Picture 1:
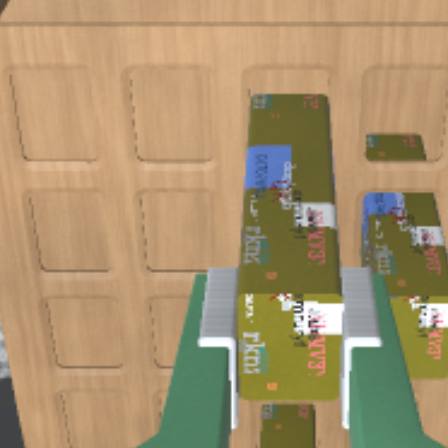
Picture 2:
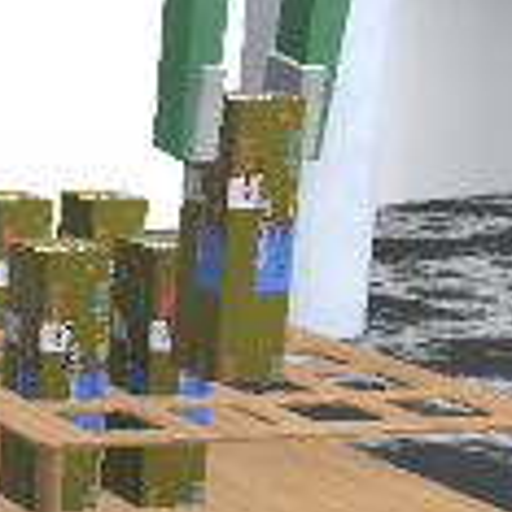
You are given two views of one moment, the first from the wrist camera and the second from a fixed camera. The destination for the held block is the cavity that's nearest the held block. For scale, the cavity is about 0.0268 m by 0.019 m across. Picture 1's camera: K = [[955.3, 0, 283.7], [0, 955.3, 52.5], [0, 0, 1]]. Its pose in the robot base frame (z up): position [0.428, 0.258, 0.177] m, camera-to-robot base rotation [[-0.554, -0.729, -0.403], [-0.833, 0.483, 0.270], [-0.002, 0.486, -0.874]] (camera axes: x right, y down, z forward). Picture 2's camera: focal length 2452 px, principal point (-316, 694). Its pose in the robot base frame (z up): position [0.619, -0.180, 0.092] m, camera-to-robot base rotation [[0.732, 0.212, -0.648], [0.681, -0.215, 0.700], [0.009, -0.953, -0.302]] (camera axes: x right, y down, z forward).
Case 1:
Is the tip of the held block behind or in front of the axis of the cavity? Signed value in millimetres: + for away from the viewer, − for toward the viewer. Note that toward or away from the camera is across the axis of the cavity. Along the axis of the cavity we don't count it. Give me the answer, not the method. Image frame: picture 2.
-0.2

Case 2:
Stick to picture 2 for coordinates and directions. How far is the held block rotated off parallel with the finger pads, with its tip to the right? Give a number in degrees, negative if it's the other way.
-0.3
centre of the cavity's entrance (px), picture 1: (289, 119)
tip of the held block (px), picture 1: (289, 141)
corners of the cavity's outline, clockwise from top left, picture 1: (249, 71), (329, 71), (327, 164), (251, 164)
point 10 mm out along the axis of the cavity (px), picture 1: (289, 142)
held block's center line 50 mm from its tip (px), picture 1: (289, 291)
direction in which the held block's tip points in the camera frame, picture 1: [0.00, -0.48, 0.88]
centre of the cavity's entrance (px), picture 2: (221, 412)
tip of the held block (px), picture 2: (224, 372)
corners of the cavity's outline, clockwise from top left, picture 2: (160, 403), (233, 401), (283, 421), (208, 424)
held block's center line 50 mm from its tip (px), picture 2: (241, 157)
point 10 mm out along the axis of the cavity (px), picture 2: (224, 371)
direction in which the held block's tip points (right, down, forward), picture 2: [-0.01, 0.95, 0.30]
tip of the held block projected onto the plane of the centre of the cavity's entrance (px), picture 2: (221, 412)
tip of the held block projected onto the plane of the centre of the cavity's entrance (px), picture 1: (289, 118)
